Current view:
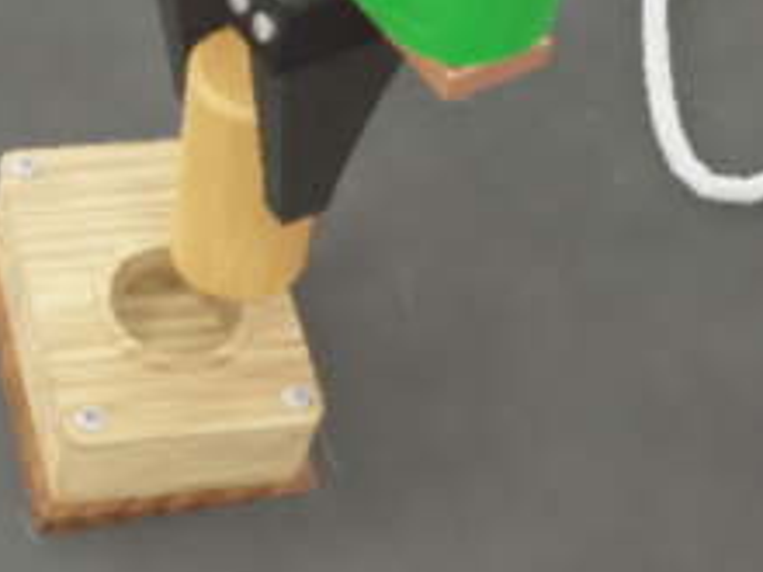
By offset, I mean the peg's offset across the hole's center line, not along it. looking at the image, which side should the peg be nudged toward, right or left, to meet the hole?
left
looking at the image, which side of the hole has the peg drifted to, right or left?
right
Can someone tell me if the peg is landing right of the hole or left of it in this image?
It's landing right of it.
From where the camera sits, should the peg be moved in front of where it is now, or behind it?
in front
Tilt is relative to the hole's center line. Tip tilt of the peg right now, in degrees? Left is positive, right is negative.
-7°
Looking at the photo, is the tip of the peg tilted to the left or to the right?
To the right.
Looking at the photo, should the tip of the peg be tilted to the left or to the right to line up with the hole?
To the left.
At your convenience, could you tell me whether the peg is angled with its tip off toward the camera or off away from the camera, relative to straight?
Toward
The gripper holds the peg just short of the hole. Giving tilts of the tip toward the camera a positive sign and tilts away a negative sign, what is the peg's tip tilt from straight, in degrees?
+4°
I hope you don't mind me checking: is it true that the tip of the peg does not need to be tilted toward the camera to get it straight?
Yes
